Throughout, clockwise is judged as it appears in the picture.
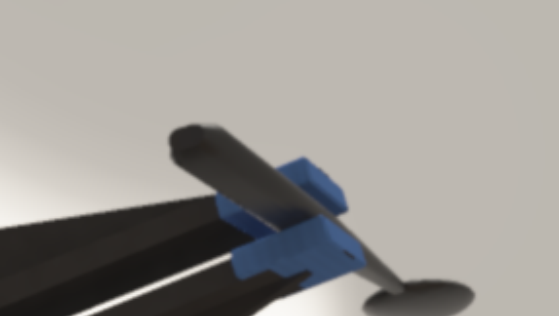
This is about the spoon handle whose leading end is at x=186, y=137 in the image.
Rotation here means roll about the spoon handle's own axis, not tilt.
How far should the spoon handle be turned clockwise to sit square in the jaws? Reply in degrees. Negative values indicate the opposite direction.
-7
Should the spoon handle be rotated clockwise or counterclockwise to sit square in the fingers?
counterclockwise
